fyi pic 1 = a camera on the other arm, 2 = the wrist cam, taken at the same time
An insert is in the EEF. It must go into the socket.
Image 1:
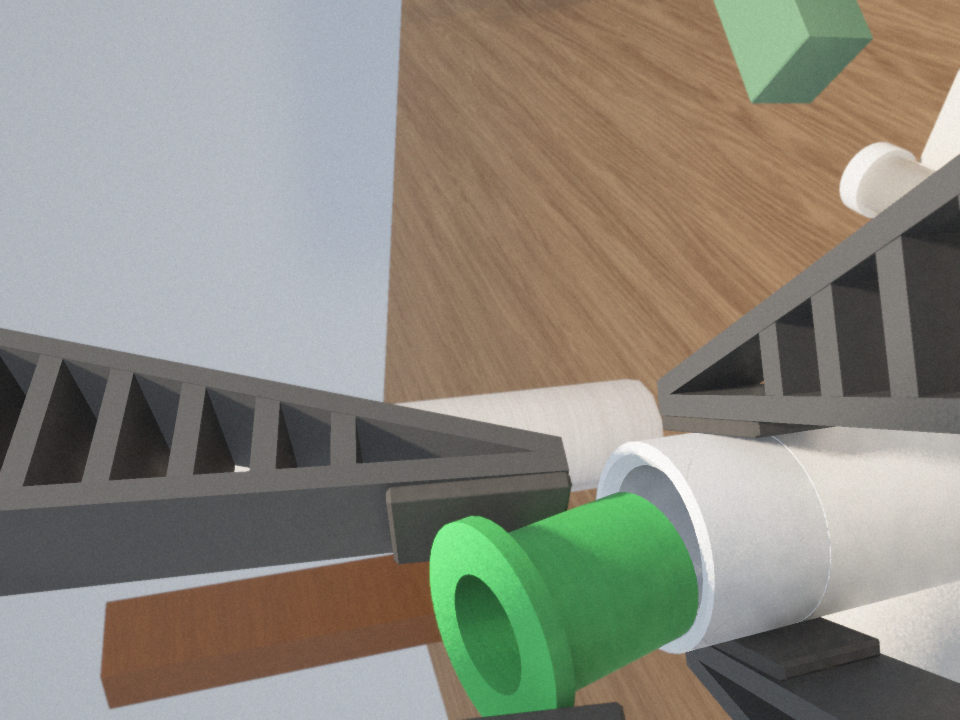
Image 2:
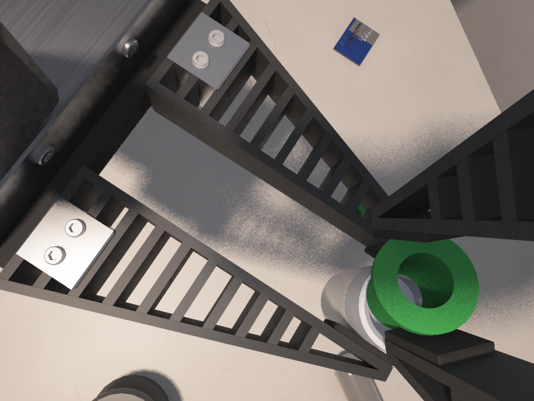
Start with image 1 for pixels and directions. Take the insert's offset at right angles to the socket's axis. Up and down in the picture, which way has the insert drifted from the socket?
Down

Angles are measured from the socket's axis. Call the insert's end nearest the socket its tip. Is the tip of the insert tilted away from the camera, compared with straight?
Yes

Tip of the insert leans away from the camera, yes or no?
Yes

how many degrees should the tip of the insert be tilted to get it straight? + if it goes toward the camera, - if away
+7°

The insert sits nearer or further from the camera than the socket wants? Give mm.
Nearer, 3.0 mm.

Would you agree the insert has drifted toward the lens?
Yes

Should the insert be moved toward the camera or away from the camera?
away from the camera

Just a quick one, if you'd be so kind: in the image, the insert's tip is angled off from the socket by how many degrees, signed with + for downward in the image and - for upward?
-9°

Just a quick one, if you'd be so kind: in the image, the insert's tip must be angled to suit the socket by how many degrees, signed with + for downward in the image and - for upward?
+9°

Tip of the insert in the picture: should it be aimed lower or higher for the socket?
lower
